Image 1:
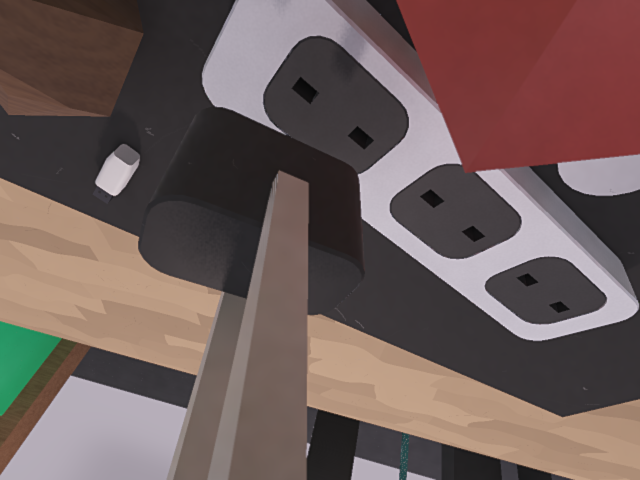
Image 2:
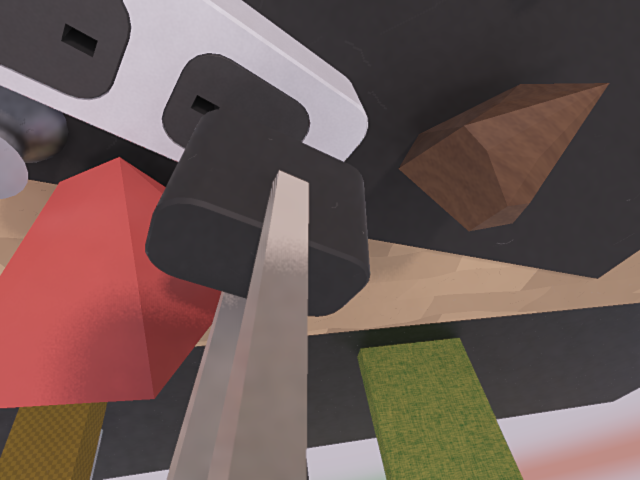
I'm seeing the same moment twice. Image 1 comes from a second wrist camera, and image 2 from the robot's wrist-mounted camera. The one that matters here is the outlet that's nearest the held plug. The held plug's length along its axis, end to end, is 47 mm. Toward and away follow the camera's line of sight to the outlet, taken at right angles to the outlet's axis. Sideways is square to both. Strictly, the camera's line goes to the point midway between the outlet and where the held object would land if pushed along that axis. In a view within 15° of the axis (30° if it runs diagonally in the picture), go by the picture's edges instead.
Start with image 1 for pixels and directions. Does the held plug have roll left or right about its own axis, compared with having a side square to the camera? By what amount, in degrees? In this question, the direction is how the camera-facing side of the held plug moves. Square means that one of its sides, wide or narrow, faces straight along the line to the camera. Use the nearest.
right, 13 deg
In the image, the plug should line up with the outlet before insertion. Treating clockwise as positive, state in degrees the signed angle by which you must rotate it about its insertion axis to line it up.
+10°
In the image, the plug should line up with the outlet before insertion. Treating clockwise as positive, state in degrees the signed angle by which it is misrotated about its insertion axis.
-10°
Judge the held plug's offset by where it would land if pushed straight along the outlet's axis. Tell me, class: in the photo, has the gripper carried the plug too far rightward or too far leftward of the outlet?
It has carried it too far leftward.
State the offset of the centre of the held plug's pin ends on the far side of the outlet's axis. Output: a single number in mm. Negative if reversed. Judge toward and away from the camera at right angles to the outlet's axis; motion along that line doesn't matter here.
7.0
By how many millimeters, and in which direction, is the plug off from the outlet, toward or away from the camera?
7.0 mm away from the camera
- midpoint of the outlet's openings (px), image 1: (334,115)
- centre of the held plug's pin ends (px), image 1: (279,138)
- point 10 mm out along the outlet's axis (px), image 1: (327,132)
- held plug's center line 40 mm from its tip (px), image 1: (259,241)
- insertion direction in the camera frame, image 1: [0.23, -0.72, 0.66]
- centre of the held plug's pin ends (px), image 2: (284,140)
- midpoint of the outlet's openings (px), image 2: (238,125)
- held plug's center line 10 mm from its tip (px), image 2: (280,160)
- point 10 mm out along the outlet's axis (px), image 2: (239,143)
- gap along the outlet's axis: 13.4 mm
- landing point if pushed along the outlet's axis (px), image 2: (280,116)
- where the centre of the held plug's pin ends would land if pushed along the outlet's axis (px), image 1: (292,115)
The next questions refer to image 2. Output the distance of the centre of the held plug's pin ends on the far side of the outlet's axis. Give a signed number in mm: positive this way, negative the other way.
-2.3
